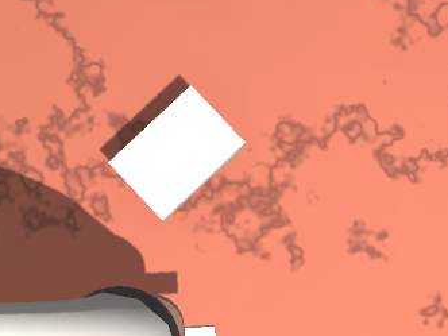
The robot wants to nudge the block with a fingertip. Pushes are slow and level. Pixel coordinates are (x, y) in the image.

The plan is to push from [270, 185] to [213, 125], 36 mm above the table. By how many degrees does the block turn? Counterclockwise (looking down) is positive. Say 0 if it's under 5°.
34
